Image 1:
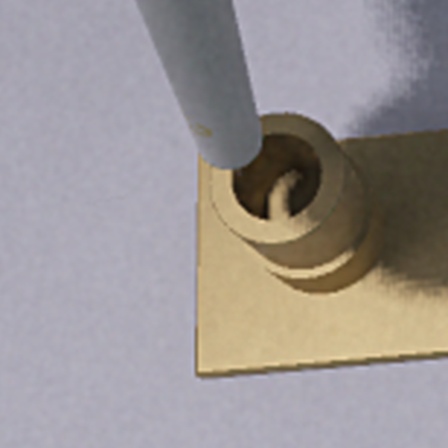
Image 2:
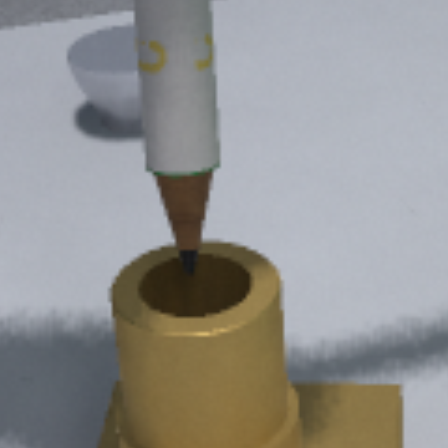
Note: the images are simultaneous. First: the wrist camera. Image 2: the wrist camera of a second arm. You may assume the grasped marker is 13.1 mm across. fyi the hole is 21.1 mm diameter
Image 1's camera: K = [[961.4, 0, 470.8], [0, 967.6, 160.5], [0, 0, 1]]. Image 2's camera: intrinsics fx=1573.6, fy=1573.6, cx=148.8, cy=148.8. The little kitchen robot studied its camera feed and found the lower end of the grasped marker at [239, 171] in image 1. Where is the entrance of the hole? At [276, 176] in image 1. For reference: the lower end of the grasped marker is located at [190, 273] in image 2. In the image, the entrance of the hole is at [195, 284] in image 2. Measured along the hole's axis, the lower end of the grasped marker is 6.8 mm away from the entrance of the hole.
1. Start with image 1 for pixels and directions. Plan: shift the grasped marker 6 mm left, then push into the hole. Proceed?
Not yet. That move goes the wrong way. Tilt the grasped marker's tail end 10° left, pivoting on its bottom. Shift the grasped marker 6 mm right. Then slide it straight in.
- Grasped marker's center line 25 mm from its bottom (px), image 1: [227, 131]
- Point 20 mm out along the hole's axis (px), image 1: [252, 148]
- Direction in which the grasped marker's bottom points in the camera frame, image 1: [-0.13, 0.32, 0.94]
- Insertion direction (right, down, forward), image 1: [0.06, 0.31, 0.95]
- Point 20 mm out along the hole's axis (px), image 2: [186, 191]
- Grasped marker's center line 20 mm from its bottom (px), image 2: [183, 167]
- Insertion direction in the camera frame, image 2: [0.09, 0.88, 0.47]
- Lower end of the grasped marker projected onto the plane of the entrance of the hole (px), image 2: [193, 305]
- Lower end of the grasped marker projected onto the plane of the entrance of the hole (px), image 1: [248, 180]
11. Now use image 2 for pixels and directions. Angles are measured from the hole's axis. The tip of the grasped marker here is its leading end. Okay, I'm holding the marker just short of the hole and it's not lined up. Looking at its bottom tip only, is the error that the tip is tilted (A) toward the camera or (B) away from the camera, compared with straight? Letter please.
A
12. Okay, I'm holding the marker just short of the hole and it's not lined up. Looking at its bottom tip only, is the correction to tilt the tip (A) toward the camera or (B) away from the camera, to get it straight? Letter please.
B
